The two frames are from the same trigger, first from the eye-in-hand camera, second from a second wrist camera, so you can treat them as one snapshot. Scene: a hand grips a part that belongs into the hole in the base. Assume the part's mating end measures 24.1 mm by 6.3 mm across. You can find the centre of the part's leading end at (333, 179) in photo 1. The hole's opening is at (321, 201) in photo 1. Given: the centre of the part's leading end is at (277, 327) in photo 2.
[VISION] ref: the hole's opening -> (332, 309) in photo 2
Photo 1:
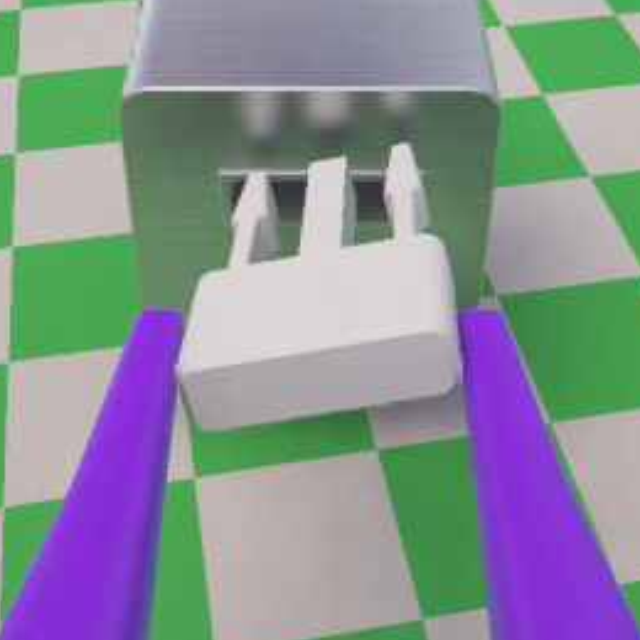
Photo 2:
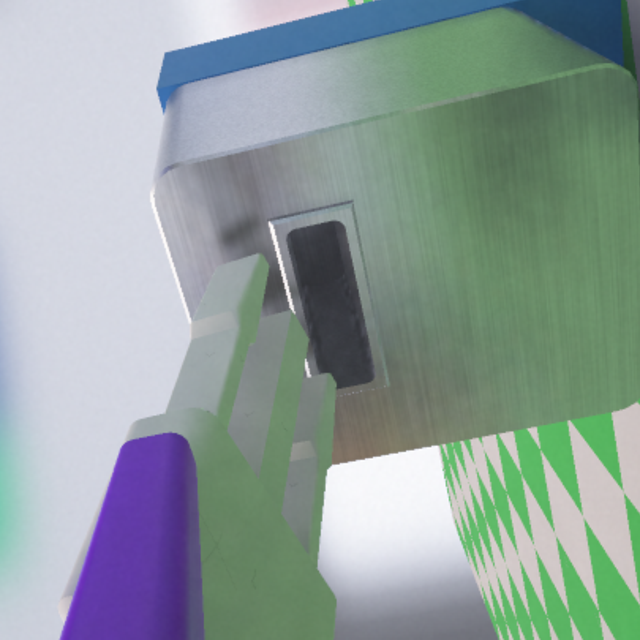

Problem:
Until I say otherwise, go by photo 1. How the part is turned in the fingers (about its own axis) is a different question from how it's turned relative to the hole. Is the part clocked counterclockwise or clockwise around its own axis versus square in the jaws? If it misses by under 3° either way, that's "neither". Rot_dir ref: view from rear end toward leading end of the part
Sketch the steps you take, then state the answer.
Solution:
Across its leading end, its midline runs from (254, 194) to (414, 163)
Square in the fingers, that would run from (251, 177) to (415, 180)
So it's rolled about 13° counterclockwise
So: Counterclockwise

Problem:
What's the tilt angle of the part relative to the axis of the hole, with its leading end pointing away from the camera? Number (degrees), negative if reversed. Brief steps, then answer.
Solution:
If it were straight, the part would be seen about 40° from end-on
It's seen about 27° from end-on
Its rear end leans 40 - 27 = 13° towards the camera, so its leading end points away from the camera
So: 13

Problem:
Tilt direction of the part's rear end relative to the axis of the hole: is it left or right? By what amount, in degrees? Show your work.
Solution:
Leading end at (333, 179)
30 mm back along its center line: (323, 302)
If it were straight, that would be at (335, 352)
The difference has a component of 11.9 px left
At about 9.07 px/mm, that's 11.9 / 9.07 = 1.3 mm
Its rear end leans asin(1.3 / 30) = 2° that way, so its leading end points right
So: 2° left

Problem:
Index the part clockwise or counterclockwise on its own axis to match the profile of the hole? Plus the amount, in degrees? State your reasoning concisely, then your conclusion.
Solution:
Across its leading end, its midline runs from (254, 194) to (414, 163)
Matched to the hole, that would run from (251, 176) to (415, 181)
So it's rolled about 14° counterclockwise
So: 14° clockwise

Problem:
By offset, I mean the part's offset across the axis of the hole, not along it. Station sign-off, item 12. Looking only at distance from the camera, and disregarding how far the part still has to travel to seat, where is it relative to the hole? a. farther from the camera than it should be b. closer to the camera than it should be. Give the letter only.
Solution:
b
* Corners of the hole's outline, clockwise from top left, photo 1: (229, 181), (413, 181), (411, 221), (231, 221)
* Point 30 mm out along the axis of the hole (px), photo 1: (321, 370)
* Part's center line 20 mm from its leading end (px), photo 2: (249, 458)
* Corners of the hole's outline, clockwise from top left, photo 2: (283, 231), (343, 218), (377, 381), (323, 392)
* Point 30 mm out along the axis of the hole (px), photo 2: (380, 496)
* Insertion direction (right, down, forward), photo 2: [0.00, -0.39, 0.92]
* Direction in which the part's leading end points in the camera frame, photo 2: [0.21, -0.47, 0.85]
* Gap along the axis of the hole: 3.6 mm
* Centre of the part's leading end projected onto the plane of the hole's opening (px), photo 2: (275, 311)
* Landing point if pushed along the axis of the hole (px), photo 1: (333, 161)
